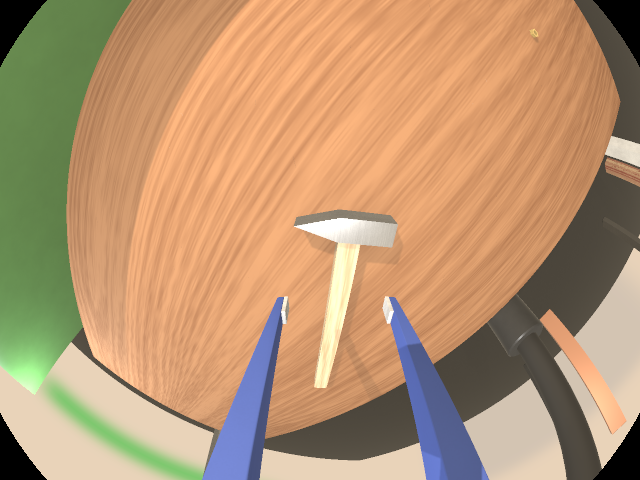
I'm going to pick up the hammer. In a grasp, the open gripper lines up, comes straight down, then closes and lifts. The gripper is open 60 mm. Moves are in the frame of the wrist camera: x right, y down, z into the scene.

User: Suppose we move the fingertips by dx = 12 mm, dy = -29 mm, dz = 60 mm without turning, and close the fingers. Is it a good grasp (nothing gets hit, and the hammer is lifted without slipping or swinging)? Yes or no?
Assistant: Yes
